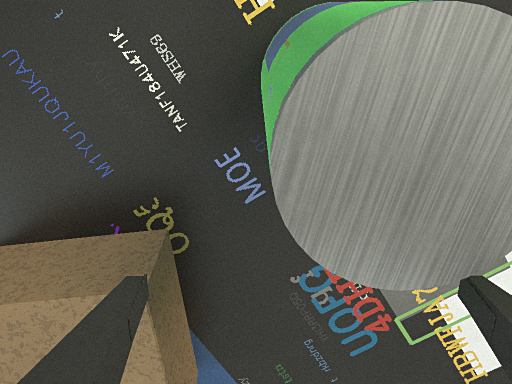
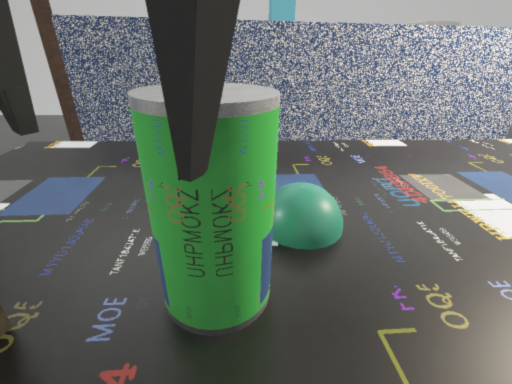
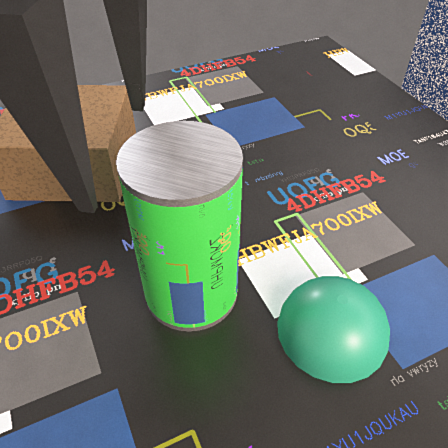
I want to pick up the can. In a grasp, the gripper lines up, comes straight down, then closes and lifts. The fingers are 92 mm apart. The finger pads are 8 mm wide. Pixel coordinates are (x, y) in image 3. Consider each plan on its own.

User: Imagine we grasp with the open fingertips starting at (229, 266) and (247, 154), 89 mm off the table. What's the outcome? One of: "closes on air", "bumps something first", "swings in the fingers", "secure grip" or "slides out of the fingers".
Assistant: slides out of the fingers

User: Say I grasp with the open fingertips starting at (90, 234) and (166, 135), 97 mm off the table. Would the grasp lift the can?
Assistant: No.

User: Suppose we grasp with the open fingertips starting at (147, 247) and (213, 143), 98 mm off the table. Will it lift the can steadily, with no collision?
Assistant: Yes.

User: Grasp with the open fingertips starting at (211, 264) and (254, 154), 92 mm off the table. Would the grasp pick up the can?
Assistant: No

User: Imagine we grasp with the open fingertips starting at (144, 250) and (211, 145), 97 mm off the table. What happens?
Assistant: It's held firmly, and lifts cleanly.

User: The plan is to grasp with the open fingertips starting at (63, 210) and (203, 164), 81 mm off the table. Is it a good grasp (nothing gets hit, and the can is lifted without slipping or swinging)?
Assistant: No

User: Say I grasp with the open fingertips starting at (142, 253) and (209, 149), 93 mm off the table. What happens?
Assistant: It's held firmly, and lifts cleanly.

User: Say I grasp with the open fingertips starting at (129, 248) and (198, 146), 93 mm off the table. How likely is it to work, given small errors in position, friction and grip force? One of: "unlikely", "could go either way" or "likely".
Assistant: likely

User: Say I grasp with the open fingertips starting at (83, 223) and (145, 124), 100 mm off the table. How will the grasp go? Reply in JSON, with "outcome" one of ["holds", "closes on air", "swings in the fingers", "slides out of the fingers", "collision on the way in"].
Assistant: {"outcome": "closes on air"}

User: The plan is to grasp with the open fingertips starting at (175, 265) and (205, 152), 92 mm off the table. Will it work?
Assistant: Yes

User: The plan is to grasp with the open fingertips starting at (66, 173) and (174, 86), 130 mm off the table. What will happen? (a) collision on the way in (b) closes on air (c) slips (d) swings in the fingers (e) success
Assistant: b
